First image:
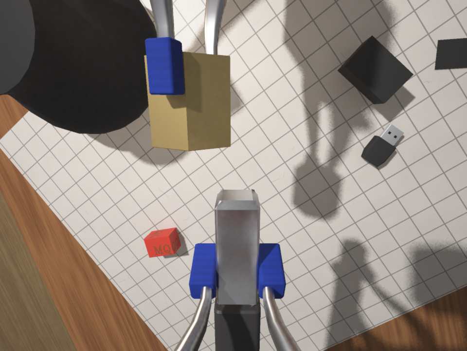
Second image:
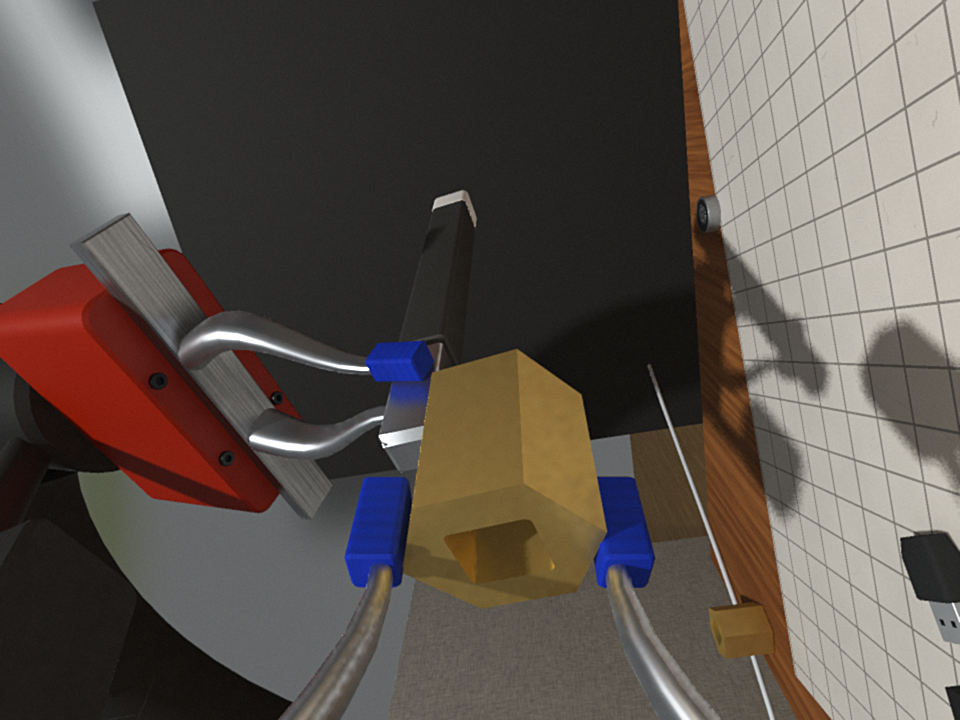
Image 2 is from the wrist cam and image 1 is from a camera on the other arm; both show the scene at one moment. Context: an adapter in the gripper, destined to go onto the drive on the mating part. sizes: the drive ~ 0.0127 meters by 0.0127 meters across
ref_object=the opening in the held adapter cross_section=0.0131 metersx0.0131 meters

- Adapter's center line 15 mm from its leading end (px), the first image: (192,101)
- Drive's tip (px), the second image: (412,455)
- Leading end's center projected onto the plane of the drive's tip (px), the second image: (499,378)
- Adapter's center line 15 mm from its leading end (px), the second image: (499,476)
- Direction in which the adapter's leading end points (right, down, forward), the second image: [0.01, -0.60, 0.80]
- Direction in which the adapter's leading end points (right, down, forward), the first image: [0.00, 0.96, 0.27]
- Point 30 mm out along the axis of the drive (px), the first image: (237,87)
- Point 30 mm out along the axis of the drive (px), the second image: (390,577)
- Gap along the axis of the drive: 10.5 mm
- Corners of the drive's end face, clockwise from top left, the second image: (381,444), (424,435), (441,466), (400,474)
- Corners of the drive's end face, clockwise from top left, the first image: (220,188), (254,188), (256,201), (218,201)
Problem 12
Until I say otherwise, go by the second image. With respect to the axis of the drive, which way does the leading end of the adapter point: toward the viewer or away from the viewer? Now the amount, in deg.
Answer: 0°
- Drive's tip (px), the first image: (237,194)
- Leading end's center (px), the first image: (194,143)
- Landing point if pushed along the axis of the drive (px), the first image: (195,170)
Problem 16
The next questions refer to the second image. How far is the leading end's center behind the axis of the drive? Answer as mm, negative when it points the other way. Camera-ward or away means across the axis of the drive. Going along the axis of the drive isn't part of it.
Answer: -25.4
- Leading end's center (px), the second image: (499,414)
